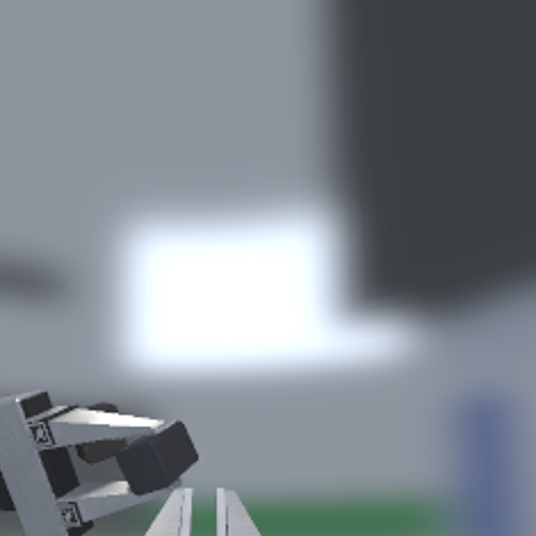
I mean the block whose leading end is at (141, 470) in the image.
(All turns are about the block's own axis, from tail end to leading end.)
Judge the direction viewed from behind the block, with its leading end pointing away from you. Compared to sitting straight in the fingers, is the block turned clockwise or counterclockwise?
clockwise
